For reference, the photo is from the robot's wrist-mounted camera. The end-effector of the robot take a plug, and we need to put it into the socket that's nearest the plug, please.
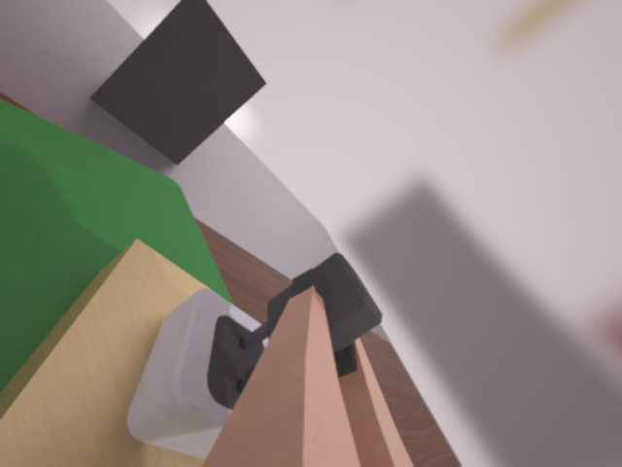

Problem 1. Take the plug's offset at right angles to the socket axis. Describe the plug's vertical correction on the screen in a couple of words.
Move it up
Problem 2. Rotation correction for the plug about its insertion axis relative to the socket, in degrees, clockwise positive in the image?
-5
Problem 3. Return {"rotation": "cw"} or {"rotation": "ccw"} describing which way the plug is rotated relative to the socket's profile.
{"rotation": "cw"}
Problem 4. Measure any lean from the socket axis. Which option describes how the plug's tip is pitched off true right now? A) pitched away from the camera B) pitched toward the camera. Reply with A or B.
B
